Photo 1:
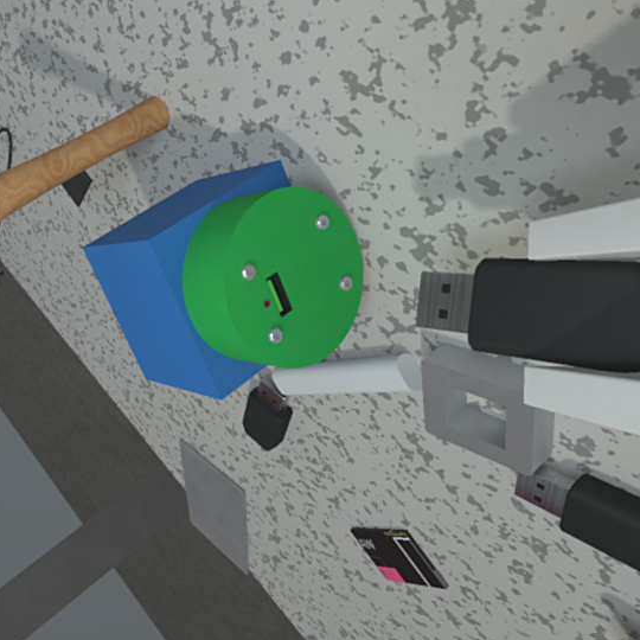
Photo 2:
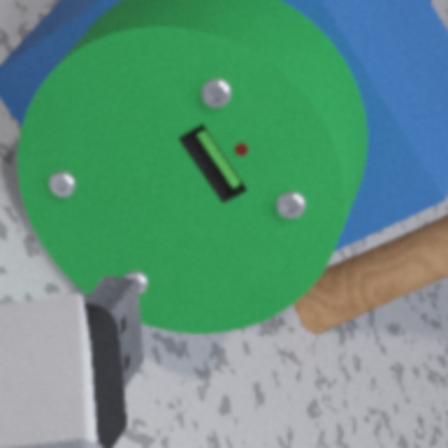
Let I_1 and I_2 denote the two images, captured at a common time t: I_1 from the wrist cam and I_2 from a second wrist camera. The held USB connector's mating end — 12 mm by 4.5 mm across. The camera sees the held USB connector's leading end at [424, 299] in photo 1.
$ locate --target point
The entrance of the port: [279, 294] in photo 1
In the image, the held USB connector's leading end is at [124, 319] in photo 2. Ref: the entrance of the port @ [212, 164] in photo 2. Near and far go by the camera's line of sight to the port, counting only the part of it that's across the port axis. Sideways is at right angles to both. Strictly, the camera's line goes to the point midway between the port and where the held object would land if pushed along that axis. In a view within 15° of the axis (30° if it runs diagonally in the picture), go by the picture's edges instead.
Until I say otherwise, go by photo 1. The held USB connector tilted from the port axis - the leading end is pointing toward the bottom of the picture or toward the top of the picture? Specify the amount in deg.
3° up
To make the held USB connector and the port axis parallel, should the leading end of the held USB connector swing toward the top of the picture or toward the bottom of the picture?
Down
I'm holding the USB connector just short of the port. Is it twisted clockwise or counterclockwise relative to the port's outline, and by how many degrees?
Clockwise, 31 degrees.
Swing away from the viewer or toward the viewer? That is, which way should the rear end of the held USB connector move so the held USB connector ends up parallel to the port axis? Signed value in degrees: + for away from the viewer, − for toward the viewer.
-2
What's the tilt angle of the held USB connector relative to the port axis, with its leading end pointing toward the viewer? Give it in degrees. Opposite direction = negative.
2
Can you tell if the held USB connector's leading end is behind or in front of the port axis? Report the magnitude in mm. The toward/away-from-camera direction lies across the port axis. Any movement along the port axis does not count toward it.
0.1 mm in front
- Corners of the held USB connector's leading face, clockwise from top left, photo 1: [420, 270], [434, 271], [428, 326], [414, 326]
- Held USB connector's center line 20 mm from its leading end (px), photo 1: [530, 308]
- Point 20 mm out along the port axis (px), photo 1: [339, 296]
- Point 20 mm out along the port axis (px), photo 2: [174, 231]
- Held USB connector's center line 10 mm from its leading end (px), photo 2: [94, 359]
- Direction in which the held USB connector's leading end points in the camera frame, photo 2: [0.41, -0.57, 0.71]
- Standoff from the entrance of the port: 42.1 mm
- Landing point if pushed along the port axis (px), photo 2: [213, 164]
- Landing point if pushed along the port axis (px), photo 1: [279, 294]
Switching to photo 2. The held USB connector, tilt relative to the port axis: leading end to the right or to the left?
Right
